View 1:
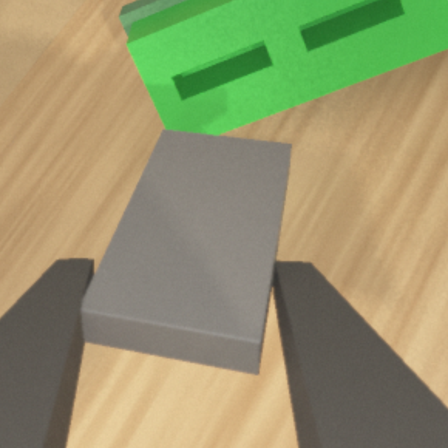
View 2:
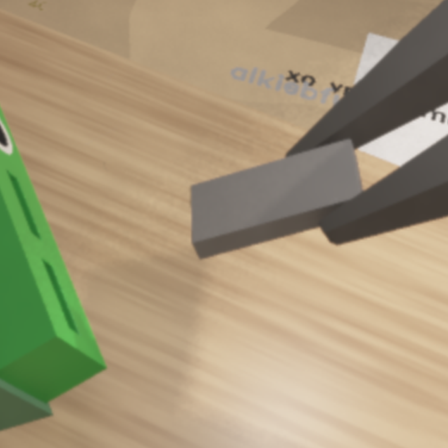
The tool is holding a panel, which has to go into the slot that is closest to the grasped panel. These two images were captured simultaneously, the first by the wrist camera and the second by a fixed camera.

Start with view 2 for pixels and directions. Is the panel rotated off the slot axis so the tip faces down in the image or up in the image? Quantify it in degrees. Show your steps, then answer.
Tip at (194, 221)
30 mm back along its center line: (301, 191)
If it were straight, that would be at (290, 164)
The difference has a component of 28.7 px down in the image
At about 3.78 px/mm, that's 28.7 / 3.78 = 7.6 mm
Its rear end leans asin(7.6 / 30) = 15° that way, so its tip points up in the image
Answer: up, 15 degrees
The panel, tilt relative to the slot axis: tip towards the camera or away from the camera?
away
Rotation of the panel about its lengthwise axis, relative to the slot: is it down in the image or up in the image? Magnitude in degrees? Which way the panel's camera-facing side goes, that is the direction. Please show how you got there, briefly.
Across its tip, its midline runs from (190, 213) to (198, 230)
Matched to the slot, that would run from (191, 217) to (198, 226)
So it's rolled about 23° up in the image
Answer: up, 23 degrees
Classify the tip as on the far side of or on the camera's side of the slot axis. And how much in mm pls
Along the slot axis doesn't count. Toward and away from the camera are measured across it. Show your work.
View 2: tip at (194, 221), slot at (60, 295)
View 1: tip at (225, 150), slot at (222, 71)
Let g be the gap along the axis, d the offset away from view 2's camera, and s the offset downward in view 2
s ≈ 1.5 mm
In view 2 it looks 41.8 mm out along the axis: 0.96 g + 0.26 d = 41.8
In view 1 it looks -1.6 mm across the axis (right is positive): 0.69 d - 0.72 s = -1.6
Solving: g = 43.7 mm, d = -0.8 mm
Answer: camera's side, 0.8 mm
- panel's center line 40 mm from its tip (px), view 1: (176, 311)
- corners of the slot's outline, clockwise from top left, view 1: (171, 77), (263, 41), (273, 65), (182, 100)
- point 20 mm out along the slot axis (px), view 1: (226, 100)
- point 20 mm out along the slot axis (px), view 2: (120, 260)
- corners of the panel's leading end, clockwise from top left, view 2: (190, 185), (198, 201), (199, 260), (191, 243)
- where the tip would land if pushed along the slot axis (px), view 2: (62, 300)
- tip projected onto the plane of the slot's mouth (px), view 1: (216, 74)
